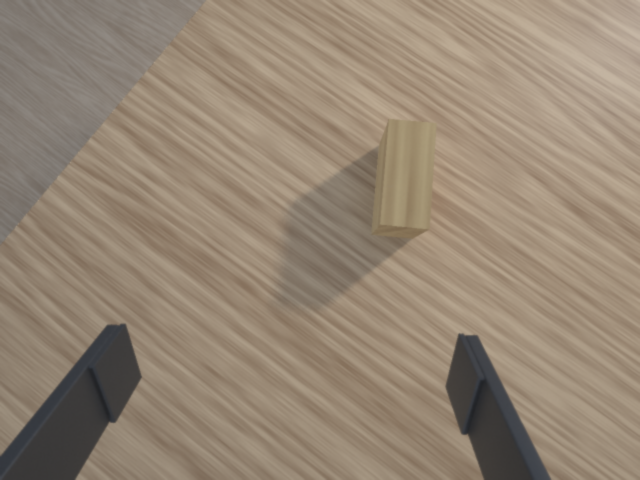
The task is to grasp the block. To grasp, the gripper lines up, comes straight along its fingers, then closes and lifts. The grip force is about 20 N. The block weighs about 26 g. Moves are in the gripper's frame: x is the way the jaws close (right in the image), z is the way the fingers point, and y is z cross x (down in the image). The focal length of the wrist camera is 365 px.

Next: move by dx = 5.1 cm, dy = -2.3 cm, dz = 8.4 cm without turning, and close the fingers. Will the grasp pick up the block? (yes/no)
yes
